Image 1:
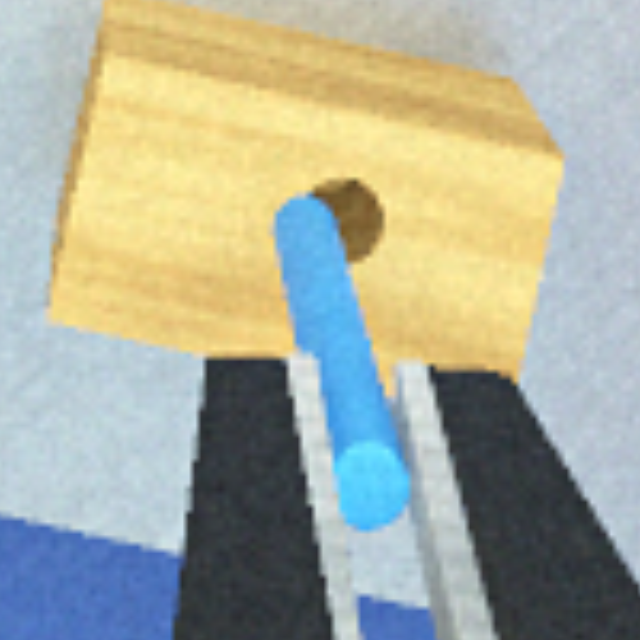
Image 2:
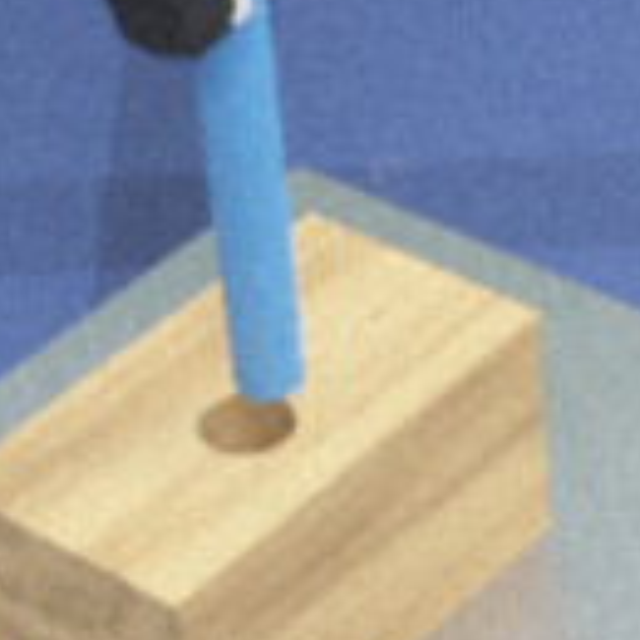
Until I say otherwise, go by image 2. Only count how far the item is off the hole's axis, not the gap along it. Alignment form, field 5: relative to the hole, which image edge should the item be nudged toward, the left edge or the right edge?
Left edge
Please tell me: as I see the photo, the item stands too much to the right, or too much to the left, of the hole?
Too much to the right
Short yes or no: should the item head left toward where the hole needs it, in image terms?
Yes
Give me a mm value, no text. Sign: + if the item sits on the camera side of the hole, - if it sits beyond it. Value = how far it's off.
-2
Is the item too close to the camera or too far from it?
Too far
